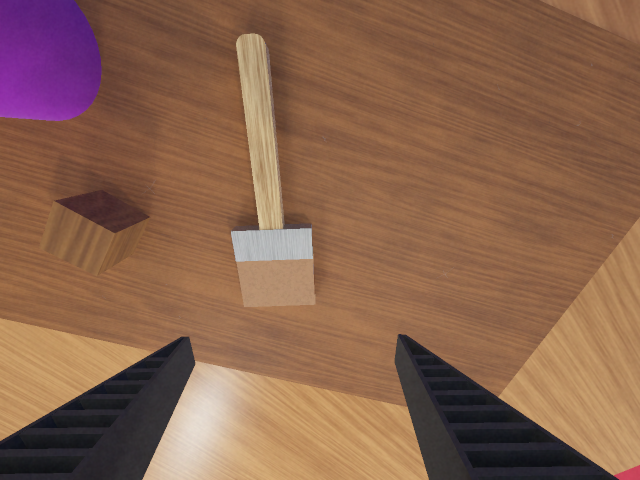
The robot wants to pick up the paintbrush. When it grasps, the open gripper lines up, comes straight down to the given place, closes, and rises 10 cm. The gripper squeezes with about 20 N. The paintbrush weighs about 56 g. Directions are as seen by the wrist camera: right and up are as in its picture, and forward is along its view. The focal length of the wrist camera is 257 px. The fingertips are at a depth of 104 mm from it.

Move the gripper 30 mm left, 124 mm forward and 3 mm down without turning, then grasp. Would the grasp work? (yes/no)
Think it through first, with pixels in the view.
Open fingertips: (228, 293) and (321, 292)
Their height above the table: 6 mm
Way in: clear.
The fingers overlap it by 6 mm from their tips.
Width at the pads: 62 mm
Once gripped, the pads press on it head-on.
Weight: about 56 g
Center of mass: (272, 227), 62 mm horizontally from the middle of where it's gripped
The pads can hold that.
Answer: yes
